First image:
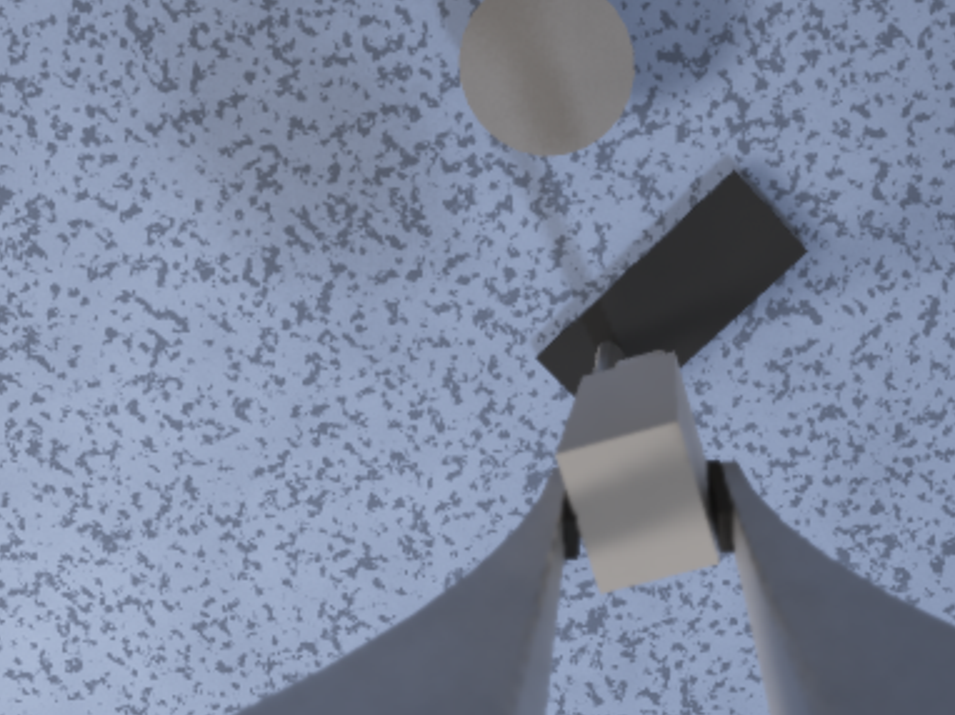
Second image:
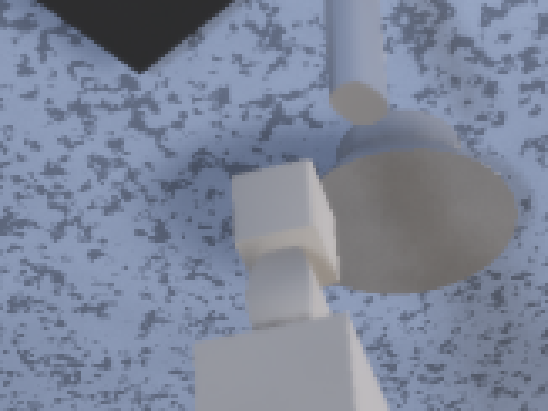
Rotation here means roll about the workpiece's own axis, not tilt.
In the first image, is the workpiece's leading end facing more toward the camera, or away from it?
Away

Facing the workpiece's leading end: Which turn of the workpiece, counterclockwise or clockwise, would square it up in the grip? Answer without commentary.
Counterclockwise

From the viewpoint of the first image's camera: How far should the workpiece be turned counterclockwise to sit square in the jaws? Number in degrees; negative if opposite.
-14.2

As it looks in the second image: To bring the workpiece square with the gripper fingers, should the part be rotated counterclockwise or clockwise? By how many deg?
Clockwise, 14.2°

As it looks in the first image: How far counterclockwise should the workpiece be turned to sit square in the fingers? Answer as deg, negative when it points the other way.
-14.2
